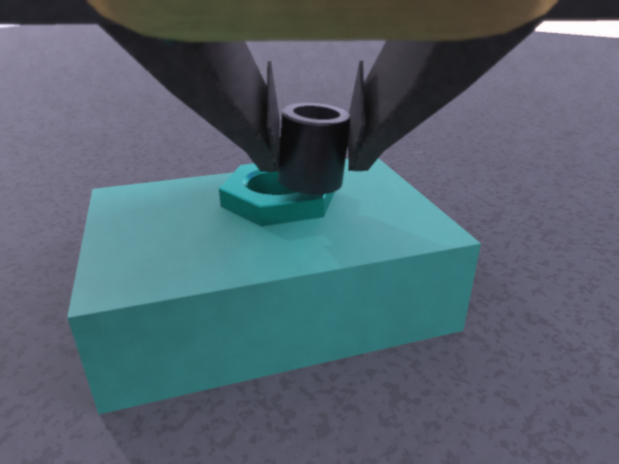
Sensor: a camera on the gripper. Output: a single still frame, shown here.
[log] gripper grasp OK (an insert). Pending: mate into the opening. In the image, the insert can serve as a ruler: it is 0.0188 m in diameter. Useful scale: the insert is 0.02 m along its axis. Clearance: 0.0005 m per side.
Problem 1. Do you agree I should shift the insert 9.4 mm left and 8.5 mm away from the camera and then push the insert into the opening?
No. Tilt the insert's rear end 5° left, pivoting on its lower end. Then make that move, and slide it straight in.

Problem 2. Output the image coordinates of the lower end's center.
(310, 180)

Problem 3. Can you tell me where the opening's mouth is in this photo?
(278, 179)

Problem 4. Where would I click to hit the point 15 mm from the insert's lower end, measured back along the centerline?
(315, 130)

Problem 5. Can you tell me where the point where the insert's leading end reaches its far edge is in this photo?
(309, 167)

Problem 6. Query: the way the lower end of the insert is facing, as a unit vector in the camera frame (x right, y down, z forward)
[-0.09, 0.86, 0.50]

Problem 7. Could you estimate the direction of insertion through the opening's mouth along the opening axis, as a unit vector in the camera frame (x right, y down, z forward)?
[0.00, 0.87, 0.49]

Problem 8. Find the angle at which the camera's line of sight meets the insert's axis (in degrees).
66°

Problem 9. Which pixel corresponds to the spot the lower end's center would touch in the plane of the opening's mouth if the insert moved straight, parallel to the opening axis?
(310, 190)

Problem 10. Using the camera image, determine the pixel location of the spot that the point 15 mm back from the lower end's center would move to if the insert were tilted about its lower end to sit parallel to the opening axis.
(310, 129)
